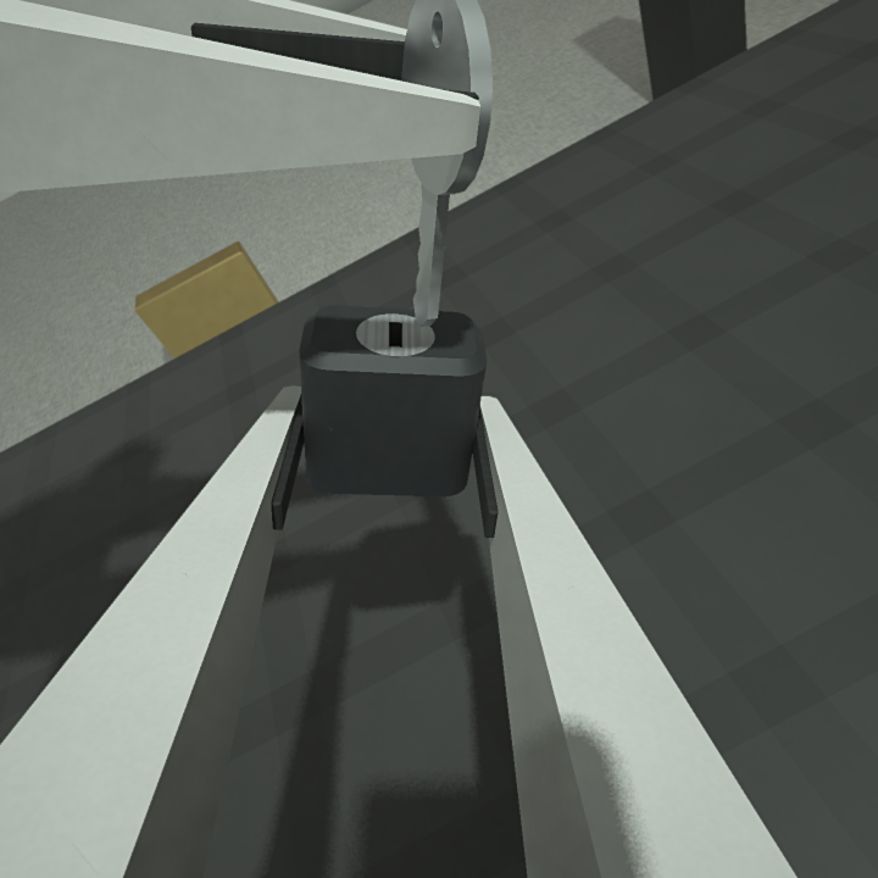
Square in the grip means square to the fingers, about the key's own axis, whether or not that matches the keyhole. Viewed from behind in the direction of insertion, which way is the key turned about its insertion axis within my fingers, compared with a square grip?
Anticlockwise
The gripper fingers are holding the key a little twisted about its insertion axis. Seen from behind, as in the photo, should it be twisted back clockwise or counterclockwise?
Clockwise
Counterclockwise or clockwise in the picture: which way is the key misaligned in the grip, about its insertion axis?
counterclockwise
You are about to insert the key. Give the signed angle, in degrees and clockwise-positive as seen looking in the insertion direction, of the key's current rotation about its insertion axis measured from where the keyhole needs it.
-19°
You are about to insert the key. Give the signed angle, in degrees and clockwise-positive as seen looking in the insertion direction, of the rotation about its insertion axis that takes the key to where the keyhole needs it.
+19°
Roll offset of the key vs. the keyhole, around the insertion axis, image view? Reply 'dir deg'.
ccw 19
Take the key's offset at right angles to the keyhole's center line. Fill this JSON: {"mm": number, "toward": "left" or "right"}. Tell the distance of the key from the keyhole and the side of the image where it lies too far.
{"mm": 4.6, "toward": "right"}
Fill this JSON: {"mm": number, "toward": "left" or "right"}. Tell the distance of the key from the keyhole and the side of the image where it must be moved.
{"mm": 4.6, "toward": "left"}
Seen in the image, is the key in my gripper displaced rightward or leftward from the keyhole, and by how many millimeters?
Rightward, 4.6 mm
